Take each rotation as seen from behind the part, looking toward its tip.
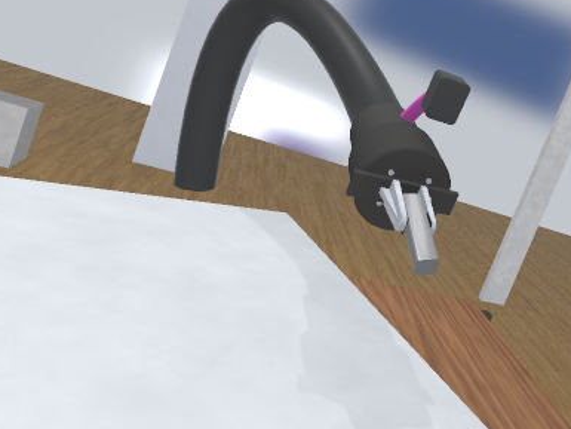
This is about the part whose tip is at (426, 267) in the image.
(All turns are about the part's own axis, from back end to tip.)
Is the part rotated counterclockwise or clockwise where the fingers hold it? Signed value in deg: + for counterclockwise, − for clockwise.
-16
